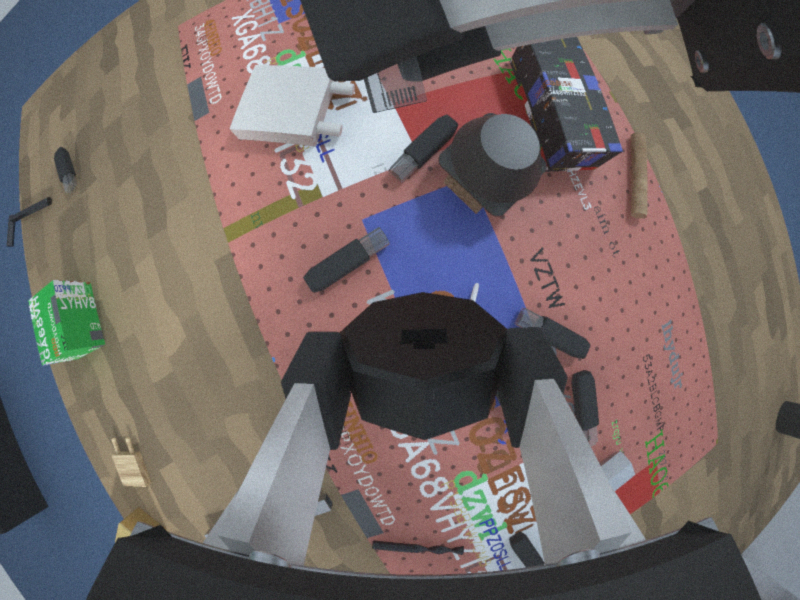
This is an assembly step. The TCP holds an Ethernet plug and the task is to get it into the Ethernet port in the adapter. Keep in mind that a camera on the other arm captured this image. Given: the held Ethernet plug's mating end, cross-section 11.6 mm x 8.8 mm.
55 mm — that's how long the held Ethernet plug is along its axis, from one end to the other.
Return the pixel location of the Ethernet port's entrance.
(424, 336)

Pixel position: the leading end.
(400, 106)

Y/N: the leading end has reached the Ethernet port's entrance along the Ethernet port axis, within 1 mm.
no

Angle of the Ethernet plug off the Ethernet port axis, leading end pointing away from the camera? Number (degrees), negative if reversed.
+6

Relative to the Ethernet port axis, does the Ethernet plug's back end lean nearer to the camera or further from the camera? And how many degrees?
6° nearer

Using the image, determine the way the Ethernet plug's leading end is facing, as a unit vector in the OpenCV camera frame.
[0.23, 0.82, 0.53]

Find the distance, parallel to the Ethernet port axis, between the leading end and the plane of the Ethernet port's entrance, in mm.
56.0 mm

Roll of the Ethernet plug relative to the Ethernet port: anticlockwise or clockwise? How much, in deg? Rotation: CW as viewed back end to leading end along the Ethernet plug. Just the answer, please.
2° clockwise

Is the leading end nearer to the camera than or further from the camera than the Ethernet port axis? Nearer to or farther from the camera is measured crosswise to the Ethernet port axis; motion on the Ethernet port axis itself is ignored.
further

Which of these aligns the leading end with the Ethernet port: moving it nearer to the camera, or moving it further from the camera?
nearer

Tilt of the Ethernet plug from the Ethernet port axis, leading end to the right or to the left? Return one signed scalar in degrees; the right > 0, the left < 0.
+10

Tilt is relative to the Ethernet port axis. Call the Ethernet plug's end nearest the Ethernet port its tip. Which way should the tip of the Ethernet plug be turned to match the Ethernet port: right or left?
Left

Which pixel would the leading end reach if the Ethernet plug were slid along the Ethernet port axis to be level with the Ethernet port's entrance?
(411, 331)
